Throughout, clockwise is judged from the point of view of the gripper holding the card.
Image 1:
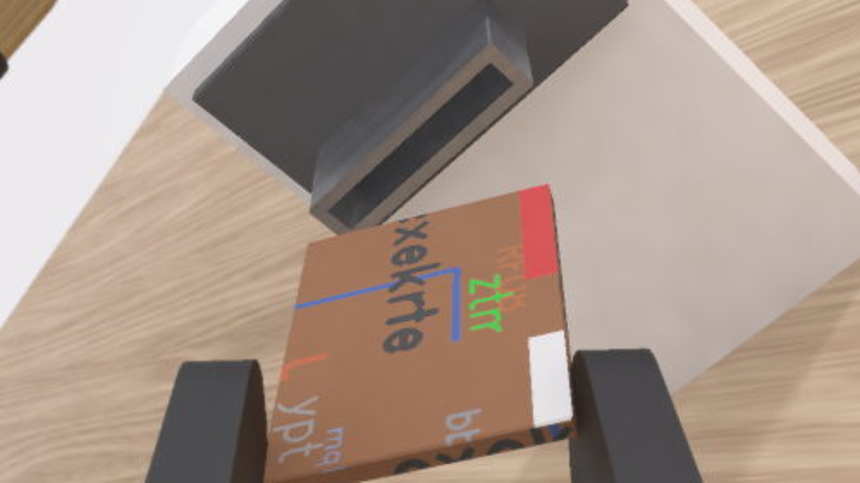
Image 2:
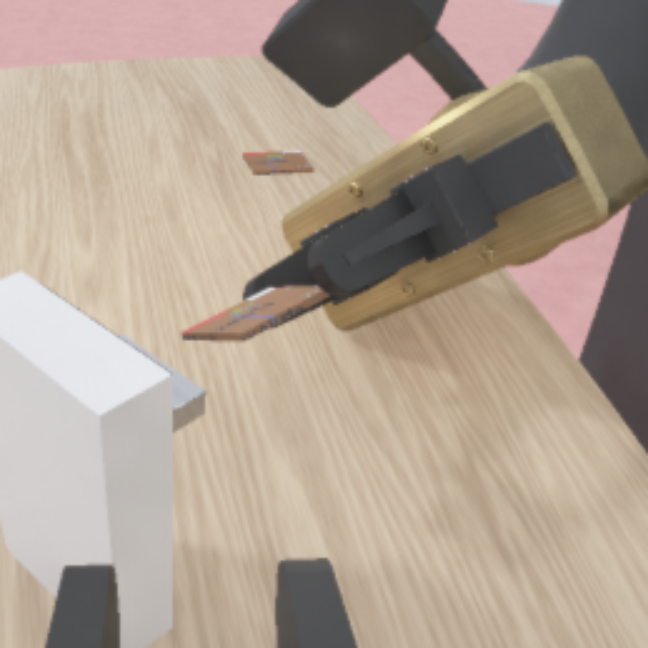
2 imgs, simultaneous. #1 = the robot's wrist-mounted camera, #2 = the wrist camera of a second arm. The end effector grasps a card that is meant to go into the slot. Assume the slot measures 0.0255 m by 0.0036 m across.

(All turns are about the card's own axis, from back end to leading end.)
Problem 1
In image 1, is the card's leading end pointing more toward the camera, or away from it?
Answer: Away
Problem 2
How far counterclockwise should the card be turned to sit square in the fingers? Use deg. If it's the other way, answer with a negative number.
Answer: -17
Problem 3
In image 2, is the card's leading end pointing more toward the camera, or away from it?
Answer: Toward
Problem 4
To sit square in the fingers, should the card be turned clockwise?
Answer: Yes
